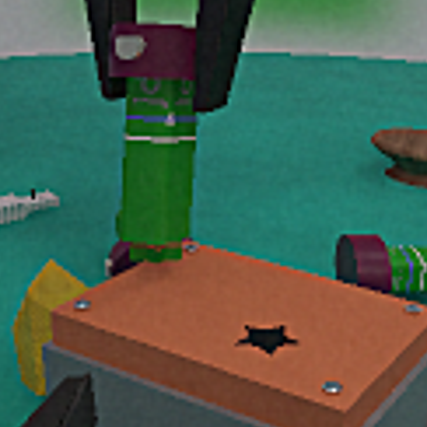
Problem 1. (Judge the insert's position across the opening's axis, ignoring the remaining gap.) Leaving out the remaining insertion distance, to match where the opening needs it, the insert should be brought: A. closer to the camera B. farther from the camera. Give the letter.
A
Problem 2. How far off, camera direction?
36.0 mm too far from the camera.
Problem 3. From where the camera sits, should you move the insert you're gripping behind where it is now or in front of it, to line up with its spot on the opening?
In front
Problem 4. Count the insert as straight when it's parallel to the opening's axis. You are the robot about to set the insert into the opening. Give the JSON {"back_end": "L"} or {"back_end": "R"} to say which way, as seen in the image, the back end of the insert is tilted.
{"back_end": "R"}
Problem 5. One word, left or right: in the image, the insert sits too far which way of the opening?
left
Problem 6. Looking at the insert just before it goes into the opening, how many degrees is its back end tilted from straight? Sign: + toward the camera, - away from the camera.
-9°
